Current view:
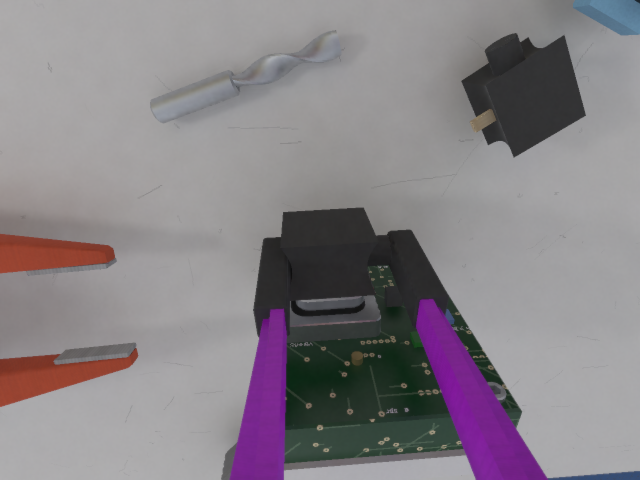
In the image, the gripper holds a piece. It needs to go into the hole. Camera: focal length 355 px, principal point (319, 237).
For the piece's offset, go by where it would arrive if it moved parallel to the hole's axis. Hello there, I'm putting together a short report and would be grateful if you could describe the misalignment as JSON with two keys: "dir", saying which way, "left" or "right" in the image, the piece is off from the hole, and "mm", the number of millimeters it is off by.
{"dir": "right", "mm": 0.7}

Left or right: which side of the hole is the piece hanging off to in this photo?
right

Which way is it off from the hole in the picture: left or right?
Right

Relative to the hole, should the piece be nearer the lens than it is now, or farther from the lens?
Farther

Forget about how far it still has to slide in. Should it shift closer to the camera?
No
